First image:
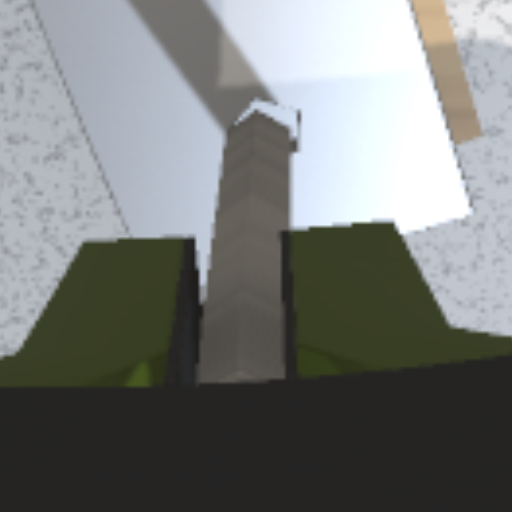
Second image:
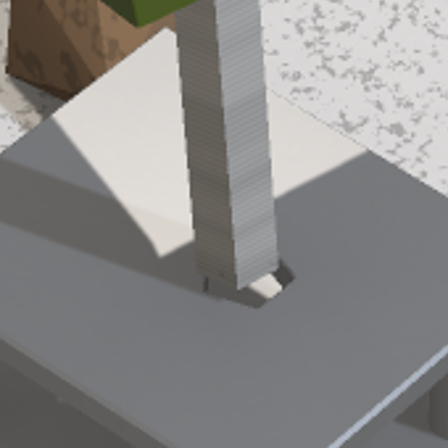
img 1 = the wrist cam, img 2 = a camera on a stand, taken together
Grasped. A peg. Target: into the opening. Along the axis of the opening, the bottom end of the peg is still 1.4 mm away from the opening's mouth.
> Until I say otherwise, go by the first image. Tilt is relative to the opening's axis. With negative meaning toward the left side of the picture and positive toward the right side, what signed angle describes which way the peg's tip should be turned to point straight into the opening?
-2°
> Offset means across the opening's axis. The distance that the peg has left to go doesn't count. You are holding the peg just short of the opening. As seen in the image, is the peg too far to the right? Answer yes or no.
No
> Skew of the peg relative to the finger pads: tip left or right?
right
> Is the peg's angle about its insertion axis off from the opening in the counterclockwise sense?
No.
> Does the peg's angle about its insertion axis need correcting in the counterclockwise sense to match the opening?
Yes.
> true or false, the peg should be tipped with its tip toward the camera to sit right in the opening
true
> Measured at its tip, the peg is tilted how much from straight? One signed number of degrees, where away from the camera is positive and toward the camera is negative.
+5°
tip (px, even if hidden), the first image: (259, 137)
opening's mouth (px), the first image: (266, 131)
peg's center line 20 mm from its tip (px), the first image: (253, 223)
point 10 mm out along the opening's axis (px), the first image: (267, 177)
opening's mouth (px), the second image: (246, 273)
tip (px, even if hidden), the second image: (237, 266)
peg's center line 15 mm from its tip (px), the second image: (227, 134)
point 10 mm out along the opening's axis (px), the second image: (247, 191)
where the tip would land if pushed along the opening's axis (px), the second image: (237, 277)
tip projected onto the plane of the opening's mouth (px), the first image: (258, 131)
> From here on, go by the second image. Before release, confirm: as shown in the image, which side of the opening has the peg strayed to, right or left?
Left
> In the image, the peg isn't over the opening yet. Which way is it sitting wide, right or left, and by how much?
Left, 1 mm
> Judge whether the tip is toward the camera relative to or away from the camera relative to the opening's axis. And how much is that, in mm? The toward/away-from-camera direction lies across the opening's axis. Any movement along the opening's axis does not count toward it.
0 mm
